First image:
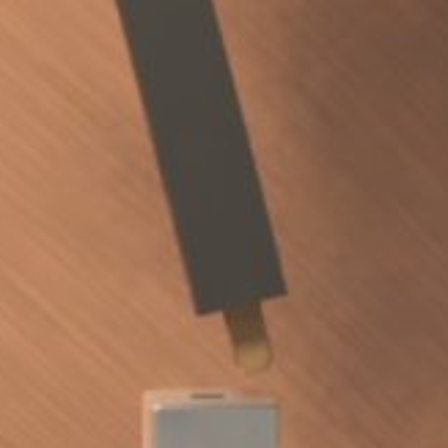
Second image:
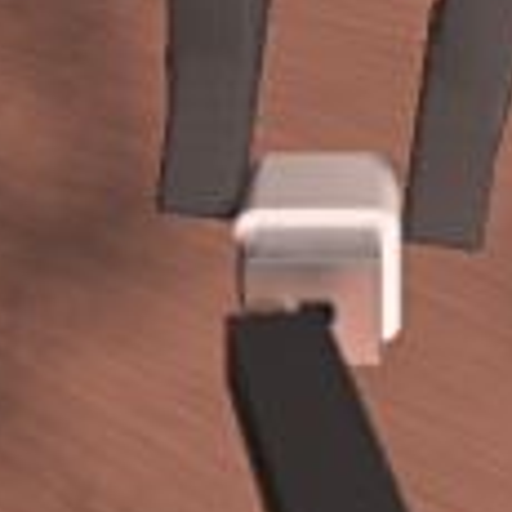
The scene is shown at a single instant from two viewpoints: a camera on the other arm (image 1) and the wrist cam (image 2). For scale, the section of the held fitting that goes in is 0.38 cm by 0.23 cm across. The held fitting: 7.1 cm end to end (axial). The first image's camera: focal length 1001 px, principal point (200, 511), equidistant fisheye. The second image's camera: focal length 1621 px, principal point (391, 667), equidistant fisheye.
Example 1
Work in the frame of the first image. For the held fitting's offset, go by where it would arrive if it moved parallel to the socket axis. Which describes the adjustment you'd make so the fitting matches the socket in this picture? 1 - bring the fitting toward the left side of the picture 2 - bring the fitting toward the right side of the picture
1

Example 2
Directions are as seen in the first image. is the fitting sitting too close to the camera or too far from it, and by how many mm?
too close to the camera, 1.4 mm

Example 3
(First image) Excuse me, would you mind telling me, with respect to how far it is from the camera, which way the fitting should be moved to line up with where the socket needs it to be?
Farther from the camera

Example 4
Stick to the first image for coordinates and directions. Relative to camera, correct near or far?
Far

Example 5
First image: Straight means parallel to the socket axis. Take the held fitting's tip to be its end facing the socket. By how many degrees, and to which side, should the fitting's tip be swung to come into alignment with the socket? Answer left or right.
15 degrees, left

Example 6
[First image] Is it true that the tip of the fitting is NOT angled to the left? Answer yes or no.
yes
